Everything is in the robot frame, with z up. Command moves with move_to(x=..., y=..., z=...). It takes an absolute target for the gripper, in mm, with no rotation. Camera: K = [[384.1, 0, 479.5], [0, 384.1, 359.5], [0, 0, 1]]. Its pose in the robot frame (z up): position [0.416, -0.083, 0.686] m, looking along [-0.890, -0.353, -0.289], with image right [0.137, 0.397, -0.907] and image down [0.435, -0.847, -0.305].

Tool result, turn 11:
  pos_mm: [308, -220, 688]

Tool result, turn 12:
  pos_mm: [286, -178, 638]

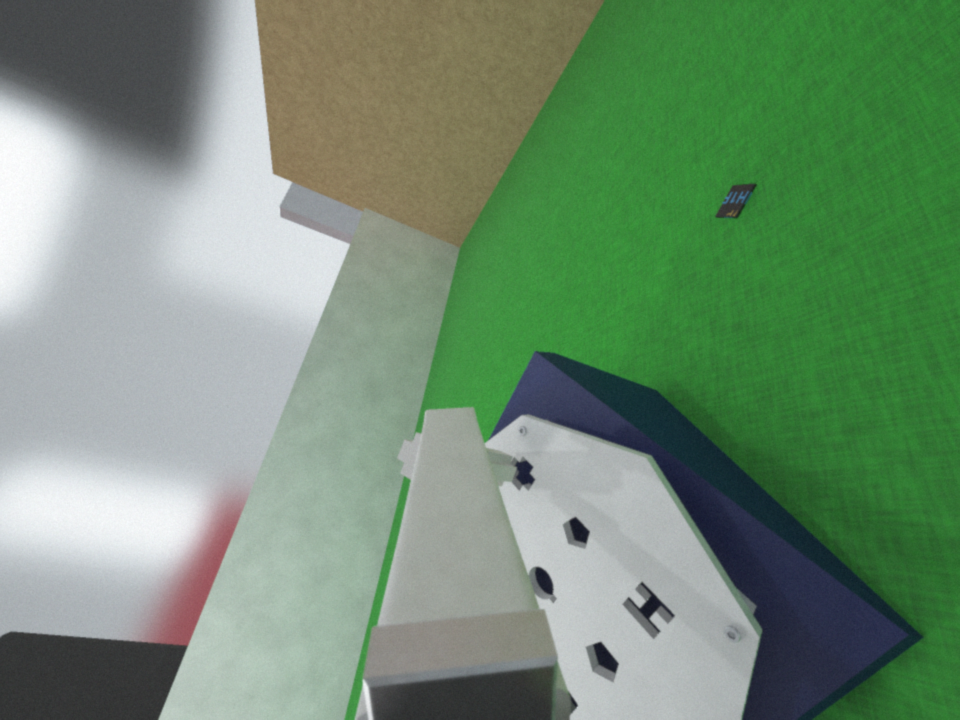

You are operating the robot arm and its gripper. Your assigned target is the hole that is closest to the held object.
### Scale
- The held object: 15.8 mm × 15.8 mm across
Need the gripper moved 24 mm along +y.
move_to(x=286, y=-154, z=638)

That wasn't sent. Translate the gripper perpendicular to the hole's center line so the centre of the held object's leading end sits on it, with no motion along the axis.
move_to(x=291, y=-178, z=635)
